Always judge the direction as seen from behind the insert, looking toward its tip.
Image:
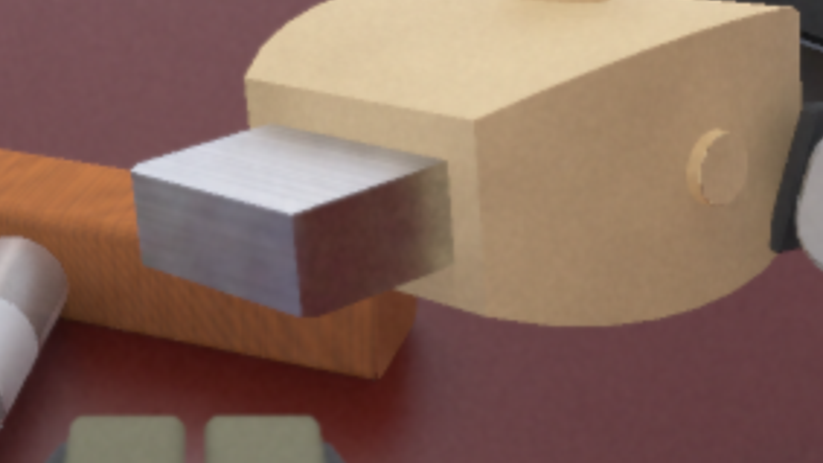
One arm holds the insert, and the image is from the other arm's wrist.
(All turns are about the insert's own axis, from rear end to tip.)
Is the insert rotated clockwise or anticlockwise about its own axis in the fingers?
clockwise
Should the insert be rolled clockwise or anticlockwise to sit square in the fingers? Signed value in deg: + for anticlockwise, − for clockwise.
12
